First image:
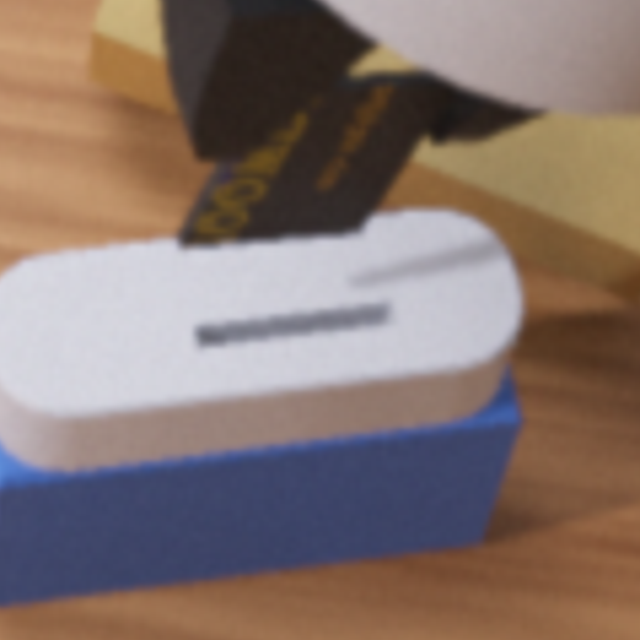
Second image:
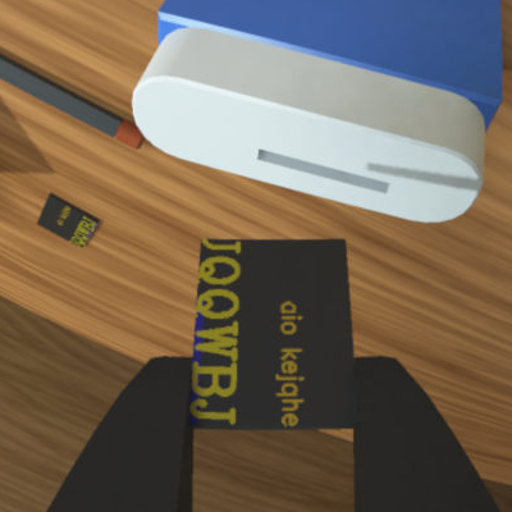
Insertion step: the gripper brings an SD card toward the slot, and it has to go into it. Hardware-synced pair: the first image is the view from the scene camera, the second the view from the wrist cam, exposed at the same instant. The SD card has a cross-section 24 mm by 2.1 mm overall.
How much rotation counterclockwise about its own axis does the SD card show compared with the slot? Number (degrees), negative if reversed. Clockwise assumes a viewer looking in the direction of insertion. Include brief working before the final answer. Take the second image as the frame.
Across its leading end, its midline runs from (201, 241) to (345, 241)
Matched to the slot, that would run from (201, 237) to (344, 245)
So it's rolled about 6° counterclockwise
So: 6

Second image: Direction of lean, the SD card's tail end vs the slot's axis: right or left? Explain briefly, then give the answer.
Leading end at (273, 242)
30 mm back along its center line: (273, 415)
If it were straight, that would be at (221, 408)
The difference has a component of 51.3 px right
At about 6.96 px/mm, that's 51.3 / 6.96 = 7.4 mm
Its tail end leans asin(7.4 / 30) = 14° that way, so its leading end points left
So: Right

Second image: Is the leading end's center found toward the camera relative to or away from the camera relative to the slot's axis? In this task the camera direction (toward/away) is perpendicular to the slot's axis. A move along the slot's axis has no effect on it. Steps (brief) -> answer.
The second image: leading end at (273, 242), slot at (323, 171)
The first image: leading end at (267, 237), slot at (295, 324)
Let g be the gap along the axis, d the offset away from the second image's camera, and s the offset to the right in the second image
s ≈ -5.1 mm
In the second image it looks 13.5 mm out along the axis: 0.79 g + 0.61 d + 0.02 s = 13.5
In the first image it looks 9.3 mm out along the axis: 0.51 g - 0.8 d + 0.32 s = 9.3
Solving: g = 18.6 mm, d = -1.8 mm
So: Toward

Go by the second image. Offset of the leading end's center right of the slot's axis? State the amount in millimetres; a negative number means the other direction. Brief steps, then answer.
Leading end at (273, 242), slot at (323, 171)
Gap along the axis ≈ 18.7 mm
Pushed straight in, it lands at (298, 158)
Its miss has a component of 27.6 px left
Scale that way ≈ 5.4 px/mm
Offset = 27.6 / 5.4 = 5.1 mm
So: -5.1
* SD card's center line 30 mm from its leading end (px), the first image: (358, 89)
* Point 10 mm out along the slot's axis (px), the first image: (304, 283)
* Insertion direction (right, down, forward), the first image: [-0.05, 0.48, 0.88]
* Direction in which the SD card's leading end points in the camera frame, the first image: [-0.29, 0.51, 0.81]
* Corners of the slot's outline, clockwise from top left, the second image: (258, 148), (390, 183), (386, 193), (257, 159)
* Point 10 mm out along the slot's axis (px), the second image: (312, 214)
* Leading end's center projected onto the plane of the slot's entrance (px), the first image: (251, 316)

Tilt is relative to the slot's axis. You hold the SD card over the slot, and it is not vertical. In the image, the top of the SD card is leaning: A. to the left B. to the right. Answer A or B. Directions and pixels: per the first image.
B

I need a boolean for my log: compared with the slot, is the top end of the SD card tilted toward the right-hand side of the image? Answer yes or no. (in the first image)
yes
